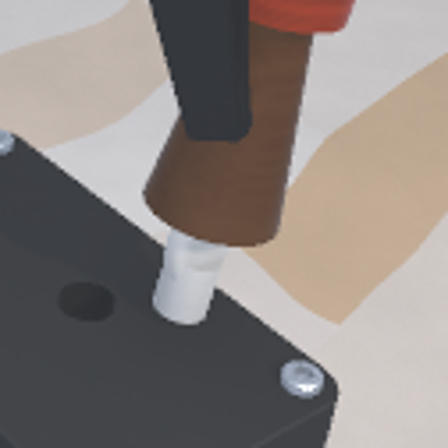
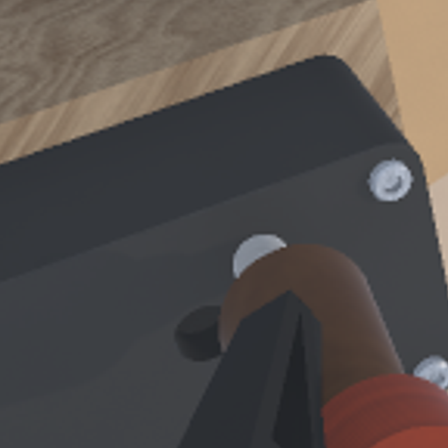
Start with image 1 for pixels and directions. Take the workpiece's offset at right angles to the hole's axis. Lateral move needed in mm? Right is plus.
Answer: -13.9 mm
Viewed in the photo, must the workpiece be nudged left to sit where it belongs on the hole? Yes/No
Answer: Yes
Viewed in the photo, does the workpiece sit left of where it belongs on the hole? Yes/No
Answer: No
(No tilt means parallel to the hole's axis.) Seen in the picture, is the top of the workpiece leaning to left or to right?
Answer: right
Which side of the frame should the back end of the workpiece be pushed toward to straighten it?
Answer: Left
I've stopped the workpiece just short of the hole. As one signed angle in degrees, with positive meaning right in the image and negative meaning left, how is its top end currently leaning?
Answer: 7.3°
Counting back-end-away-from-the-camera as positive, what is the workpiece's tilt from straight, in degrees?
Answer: 6.8 degrees
